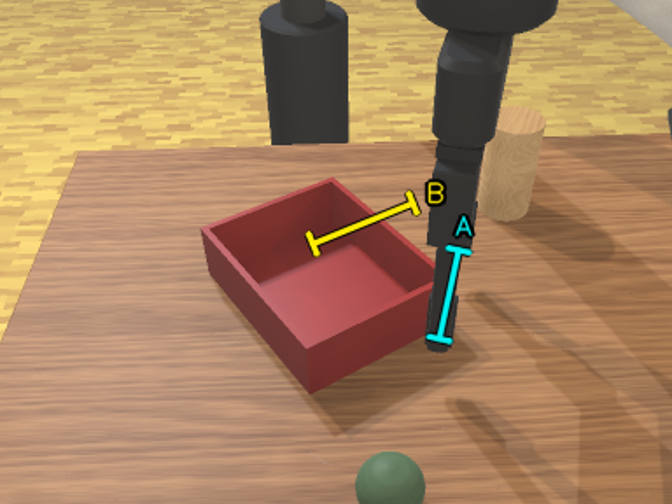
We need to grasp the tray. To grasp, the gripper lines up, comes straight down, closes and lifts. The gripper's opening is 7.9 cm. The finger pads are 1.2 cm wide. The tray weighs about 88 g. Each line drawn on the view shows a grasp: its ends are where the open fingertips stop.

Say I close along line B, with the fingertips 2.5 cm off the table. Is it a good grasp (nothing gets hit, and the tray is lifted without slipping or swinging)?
Yes.
